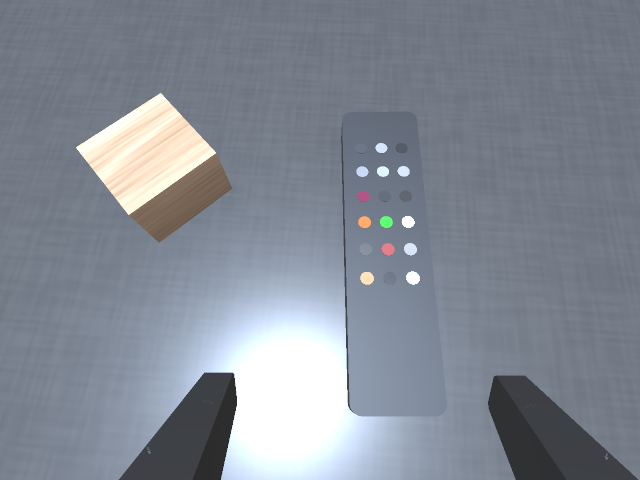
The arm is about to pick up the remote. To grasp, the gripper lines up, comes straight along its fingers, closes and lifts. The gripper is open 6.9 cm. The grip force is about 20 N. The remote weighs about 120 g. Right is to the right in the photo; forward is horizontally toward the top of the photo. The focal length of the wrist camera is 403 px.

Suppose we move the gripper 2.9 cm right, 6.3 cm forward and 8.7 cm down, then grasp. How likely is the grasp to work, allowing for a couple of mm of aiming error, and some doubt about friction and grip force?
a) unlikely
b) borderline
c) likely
b
